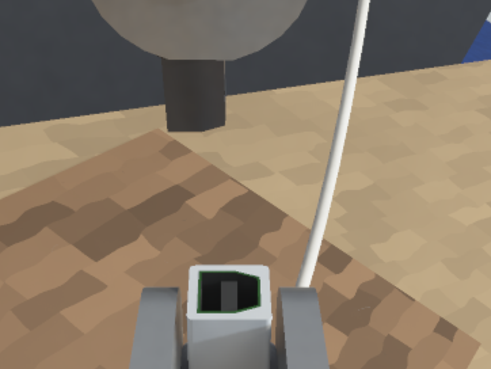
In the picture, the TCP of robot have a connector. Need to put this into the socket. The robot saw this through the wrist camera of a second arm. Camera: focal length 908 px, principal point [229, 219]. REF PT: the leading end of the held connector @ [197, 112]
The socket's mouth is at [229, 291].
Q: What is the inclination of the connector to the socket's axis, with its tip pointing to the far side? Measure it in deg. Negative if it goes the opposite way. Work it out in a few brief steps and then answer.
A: If it were straight, the connector would be seen about 63° from end-on
It's seen about 50° from end-on
Its back end leans 63 - 50 = 13° to the near side, so its tip points to the far side
Final answer: 13

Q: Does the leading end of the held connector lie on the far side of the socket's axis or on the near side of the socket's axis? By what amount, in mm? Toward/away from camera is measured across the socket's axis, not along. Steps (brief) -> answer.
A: Tip at [197, 112], socket at [229, 291]
Gap along the axis ≈ 21.8 mm
Pushed straight in, it lands at [200, 250]
Its miss has a component of 41.6 px to the far side
Scale that way ≈ 4.34 px/mm
Offset = 41.6 / 4.34 = 9.6 mm
Final answer: Far side, 9.6 mm

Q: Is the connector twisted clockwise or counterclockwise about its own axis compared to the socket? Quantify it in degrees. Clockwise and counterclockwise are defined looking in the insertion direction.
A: Clockwise, 1°

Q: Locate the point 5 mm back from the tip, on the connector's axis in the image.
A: [195, 82]

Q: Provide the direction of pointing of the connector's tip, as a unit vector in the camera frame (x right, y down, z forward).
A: [0.02, 0.69, 0.72]

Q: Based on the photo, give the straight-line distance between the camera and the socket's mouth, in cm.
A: 12.2 cm

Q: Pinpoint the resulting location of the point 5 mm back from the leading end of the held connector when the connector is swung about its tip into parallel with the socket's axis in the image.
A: [196, 77]

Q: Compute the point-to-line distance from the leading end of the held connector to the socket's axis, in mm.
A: 10.4 mm
